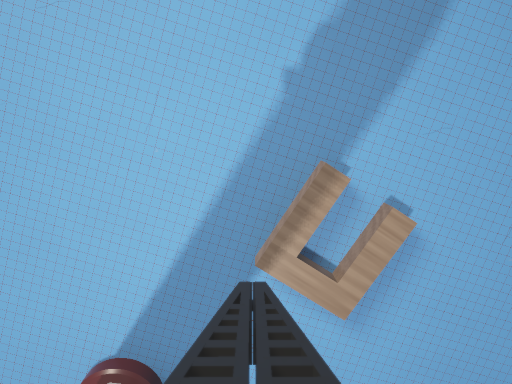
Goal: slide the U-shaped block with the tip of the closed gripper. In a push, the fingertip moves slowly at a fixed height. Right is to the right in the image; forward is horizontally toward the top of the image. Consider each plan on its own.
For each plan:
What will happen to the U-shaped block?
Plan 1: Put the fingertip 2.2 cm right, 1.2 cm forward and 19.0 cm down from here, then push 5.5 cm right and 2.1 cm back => It slides, and turns clockwise by about 25° (seen from above).
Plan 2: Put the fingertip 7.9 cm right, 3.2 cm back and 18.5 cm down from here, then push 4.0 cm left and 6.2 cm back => It slides along with almost no turn.
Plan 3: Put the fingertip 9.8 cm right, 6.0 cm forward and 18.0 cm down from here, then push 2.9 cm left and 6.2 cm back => It slides, and turns counterclockwise by about 10° (seen from above).
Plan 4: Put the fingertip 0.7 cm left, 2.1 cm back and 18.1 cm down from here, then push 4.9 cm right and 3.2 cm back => It slides, and turns counterclockwise by about 20° (seen from above).
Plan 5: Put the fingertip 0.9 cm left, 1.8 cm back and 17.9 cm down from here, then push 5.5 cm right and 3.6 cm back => It slides, and turns counterclockwise by about 20° (seen from above).
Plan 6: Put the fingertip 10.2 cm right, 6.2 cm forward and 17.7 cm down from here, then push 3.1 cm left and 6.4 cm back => It slides, and turns counterclockwise by about 10° (seen from above).
